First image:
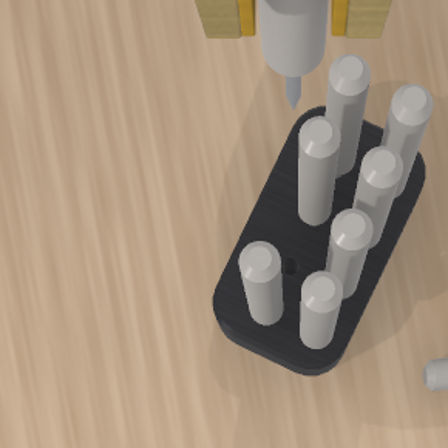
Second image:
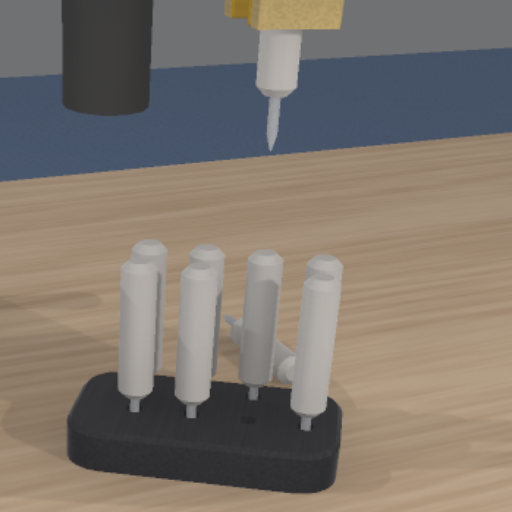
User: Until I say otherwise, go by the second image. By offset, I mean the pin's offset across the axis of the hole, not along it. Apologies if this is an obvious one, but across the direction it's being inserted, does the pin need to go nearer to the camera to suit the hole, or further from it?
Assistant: nearer
